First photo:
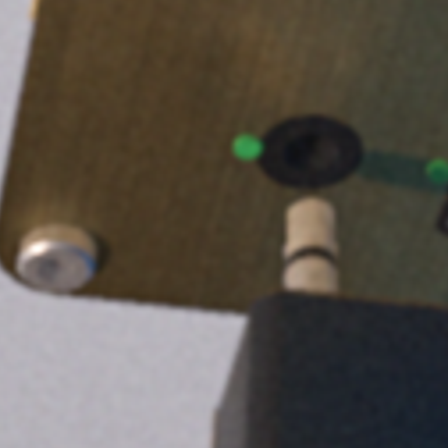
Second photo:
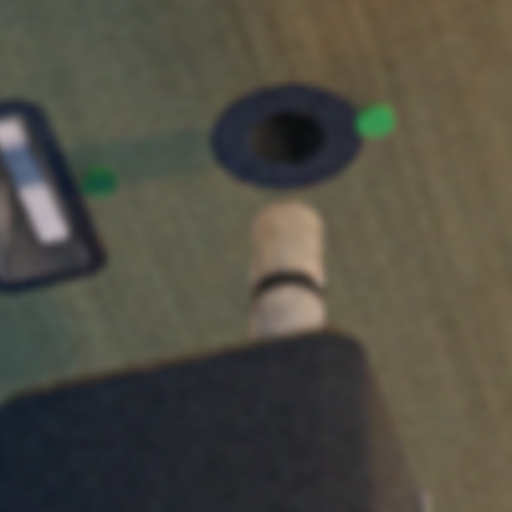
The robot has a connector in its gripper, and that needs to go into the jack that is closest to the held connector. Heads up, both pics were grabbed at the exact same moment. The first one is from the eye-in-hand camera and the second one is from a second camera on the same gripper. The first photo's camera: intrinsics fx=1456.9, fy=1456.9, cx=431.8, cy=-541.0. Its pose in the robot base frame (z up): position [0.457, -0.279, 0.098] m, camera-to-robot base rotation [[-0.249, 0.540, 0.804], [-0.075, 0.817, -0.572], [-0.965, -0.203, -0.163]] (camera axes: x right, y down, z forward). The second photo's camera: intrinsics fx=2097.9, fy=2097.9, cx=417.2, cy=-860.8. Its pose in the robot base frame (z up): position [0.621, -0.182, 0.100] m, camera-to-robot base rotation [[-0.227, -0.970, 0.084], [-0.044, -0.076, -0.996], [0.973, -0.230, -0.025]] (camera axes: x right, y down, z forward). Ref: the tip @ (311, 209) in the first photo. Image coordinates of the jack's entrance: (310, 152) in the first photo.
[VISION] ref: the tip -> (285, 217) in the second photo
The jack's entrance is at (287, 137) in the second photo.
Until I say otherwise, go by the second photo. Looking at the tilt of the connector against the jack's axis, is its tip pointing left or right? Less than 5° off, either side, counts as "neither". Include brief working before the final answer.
Tip at (285, 217)
10 mm back along its center line: (288, 404)
If it were straight, that would be at (290, 404)
The difference has a component of 1.9 px left
At about 21.01 px/mm, that's 1.9 / 21.01 = 0.1 mm
Its back end leans asin(0.1 / 10) = 1° that way, so its tip points right
Answer: neither
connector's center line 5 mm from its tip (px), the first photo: (311, 271)
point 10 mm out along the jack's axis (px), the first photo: (308, 271)
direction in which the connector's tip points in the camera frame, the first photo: [-0.07, -0.43, 0.90]
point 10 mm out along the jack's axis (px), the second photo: (292, 309)
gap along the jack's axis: 4.9 mm
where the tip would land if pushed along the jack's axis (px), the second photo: (283, 136)
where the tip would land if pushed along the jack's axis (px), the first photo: (312, 153)
